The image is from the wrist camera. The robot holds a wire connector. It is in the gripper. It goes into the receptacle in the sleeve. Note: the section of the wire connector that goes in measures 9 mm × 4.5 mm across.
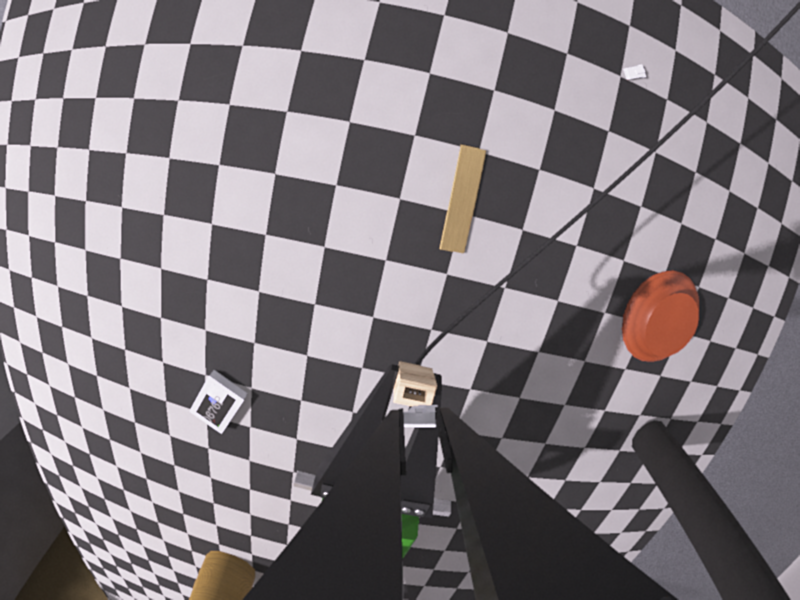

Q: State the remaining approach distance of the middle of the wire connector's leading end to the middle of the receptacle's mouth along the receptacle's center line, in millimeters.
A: 16.6 mm
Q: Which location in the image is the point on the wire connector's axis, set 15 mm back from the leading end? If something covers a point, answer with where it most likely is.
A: x=420, y=418
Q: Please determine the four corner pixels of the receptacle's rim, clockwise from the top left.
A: x=405, y=386, x=428, y=391, x=425, y=402, x=402, y=398
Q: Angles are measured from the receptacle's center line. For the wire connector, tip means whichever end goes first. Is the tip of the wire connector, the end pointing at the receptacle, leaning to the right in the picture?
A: Yes
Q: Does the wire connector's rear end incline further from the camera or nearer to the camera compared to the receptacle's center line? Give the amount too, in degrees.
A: Nearer, 16.3°
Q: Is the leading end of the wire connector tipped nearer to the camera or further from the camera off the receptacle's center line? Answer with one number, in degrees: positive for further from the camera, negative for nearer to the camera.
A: 16.3
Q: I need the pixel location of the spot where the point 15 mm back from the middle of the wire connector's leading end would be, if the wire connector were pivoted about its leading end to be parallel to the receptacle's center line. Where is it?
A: x=428, y=429
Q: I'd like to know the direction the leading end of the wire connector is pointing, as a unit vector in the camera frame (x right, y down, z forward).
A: [0.18, 0.10, 0.98]
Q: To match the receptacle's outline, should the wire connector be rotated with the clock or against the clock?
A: with
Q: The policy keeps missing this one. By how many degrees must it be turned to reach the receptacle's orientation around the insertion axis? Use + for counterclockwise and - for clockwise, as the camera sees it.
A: -16.3°
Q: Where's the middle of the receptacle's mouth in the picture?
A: x=415, y=394
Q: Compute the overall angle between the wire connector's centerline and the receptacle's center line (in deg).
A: 18.4°
